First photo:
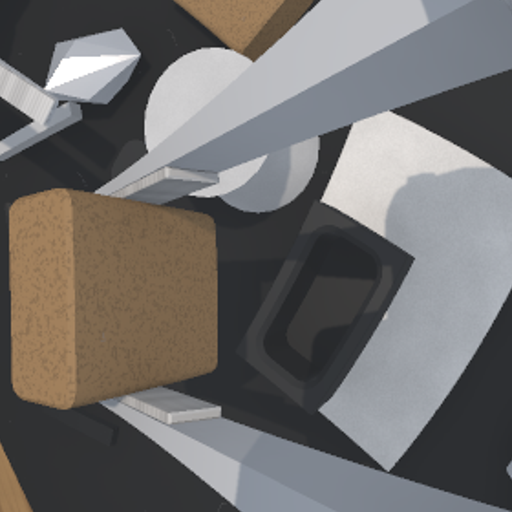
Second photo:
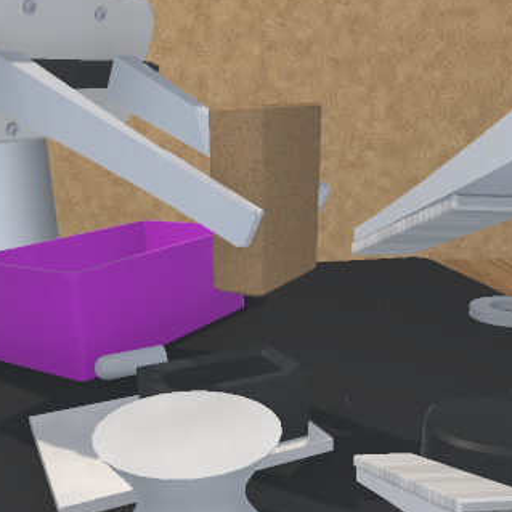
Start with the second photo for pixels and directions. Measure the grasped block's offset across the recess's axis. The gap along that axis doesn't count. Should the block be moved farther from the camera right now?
Yes
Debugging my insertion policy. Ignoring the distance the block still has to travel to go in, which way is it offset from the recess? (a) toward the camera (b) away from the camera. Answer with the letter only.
a
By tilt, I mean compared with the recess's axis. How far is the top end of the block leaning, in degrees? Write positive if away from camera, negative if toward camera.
-2°
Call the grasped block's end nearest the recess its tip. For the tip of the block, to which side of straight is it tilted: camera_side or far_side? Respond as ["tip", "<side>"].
["tip", "far_side"]
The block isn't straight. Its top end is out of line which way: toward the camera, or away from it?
toward
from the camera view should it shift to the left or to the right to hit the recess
to the left
